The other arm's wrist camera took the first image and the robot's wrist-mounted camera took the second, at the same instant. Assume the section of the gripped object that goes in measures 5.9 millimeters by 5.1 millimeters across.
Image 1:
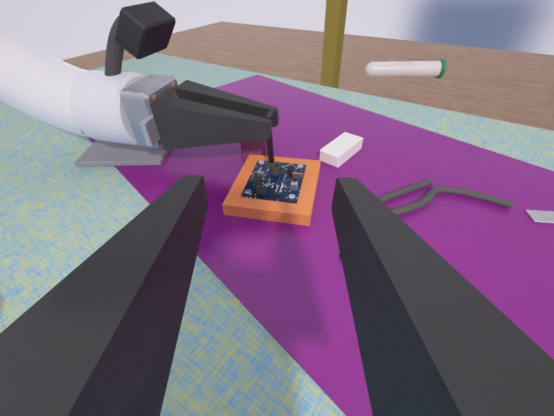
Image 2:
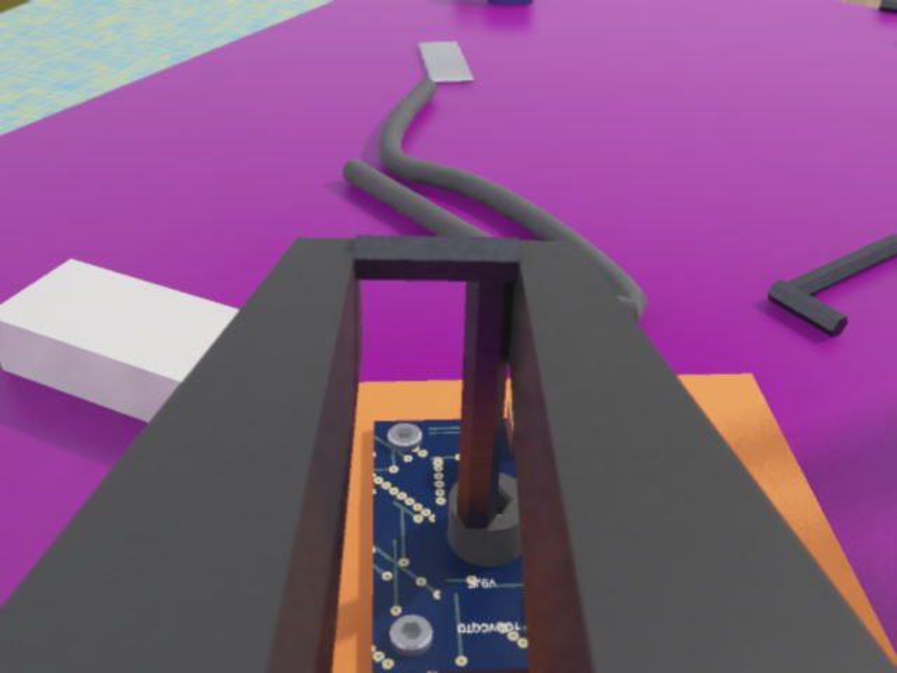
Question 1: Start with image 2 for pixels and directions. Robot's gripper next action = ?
Swing the gripped object's rear end 2.3° to the far side, pivoting on its bottom. Turn it 3.2° counterclockwise, as seen from its rear end. Shift the gripped object 2 mm right and 5 mm to the far side. Then slide it straight in.
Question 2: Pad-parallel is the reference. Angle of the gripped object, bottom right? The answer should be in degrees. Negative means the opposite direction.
-0.1
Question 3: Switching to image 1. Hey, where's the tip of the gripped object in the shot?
(271, 161)
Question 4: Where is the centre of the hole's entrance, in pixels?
(275, 165)
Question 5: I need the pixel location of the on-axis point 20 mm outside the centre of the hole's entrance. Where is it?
(275, 147)
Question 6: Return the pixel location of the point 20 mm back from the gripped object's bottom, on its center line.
(269, 143)
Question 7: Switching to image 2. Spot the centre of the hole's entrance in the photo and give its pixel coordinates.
(489, 499)
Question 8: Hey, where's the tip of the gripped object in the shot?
(476, 517)
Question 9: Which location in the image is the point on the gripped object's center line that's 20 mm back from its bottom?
(482, 417)
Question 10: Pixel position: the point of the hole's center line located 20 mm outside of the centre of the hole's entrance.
(495, 398)
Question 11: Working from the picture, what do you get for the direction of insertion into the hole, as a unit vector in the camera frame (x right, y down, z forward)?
[-0.02, 0.81, 0.59]
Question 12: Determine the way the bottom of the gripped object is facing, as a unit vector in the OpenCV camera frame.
[-0.02, 0.78, 0.62]
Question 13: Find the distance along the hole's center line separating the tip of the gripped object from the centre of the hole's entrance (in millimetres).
2
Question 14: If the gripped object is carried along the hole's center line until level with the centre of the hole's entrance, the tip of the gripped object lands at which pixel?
(475, 525)
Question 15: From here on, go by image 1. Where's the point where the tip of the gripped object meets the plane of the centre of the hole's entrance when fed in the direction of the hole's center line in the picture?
(271, 163)
